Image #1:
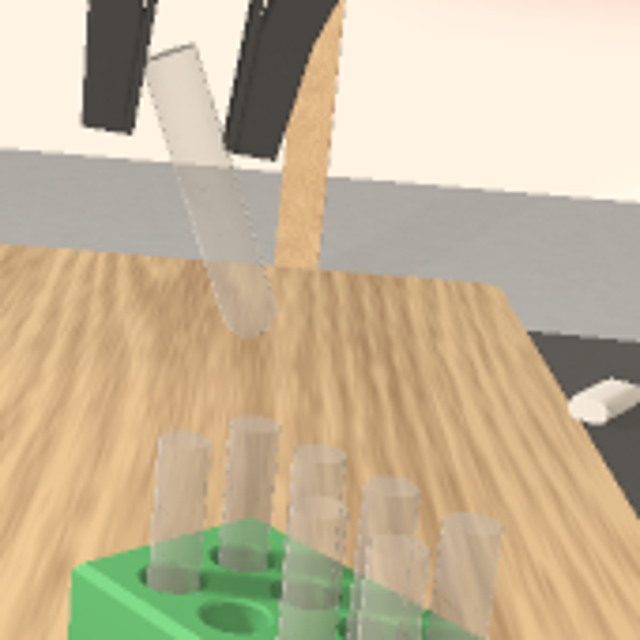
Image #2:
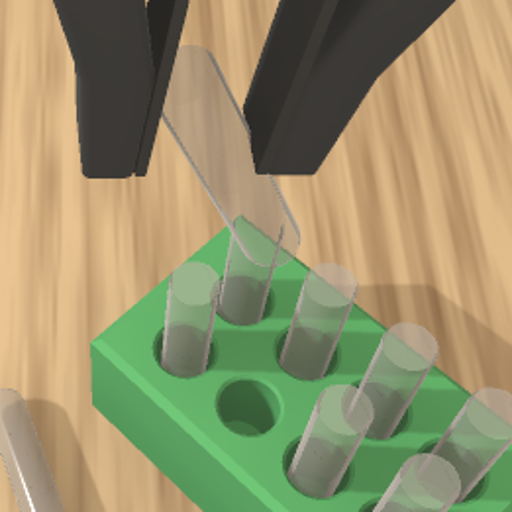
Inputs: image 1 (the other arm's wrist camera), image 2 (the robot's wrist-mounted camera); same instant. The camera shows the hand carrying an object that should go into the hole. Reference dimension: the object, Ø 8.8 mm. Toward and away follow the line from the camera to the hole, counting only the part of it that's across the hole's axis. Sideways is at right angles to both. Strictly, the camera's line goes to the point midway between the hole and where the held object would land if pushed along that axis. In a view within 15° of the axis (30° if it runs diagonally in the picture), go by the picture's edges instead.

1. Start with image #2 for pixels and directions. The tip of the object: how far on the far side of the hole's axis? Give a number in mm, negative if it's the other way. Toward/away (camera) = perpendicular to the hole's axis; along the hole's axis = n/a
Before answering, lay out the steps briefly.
Image #2: leading end at [277, 250], hole at [249, 405]
Image #1: leading end at [256, 334], hole at [235, 615]
Let g be the gap along the axis, d the offset away from image #2's camera, and s the offset to the right in image #2
s ≈ -2.2 mm
In image #2 it looks 23.6 mm out along the axis: 0.42 g + 0.91 d + 0.01 s = 23.6
In image #1 it looks 44.2 mm out along the axis: 0.89 g + 0.44 d - 0.14 s = 44.2
Solving: g = 47.3 mm, d = 4.1 mm
Final answer: +4.1
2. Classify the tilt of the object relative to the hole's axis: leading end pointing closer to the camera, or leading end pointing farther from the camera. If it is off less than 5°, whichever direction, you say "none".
Farther
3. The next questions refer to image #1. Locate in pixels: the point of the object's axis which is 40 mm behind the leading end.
[180, 94]
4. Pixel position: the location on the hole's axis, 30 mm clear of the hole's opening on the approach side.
[251, 446]
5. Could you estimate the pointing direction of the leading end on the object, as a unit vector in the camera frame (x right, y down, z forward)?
[0.31, 0.91, 0.27]
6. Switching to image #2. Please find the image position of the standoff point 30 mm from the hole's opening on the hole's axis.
[270, 331]
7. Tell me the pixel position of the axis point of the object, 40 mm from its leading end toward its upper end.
[196, 105]
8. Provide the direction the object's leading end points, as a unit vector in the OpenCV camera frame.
[0.46, 0.44, 0.77]
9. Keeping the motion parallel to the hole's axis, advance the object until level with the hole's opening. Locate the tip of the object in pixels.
[243, 381]
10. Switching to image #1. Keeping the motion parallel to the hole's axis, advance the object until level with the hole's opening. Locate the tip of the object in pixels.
[232, 601]
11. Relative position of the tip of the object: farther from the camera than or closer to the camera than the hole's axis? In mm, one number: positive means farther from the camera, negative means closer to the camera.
+4.8
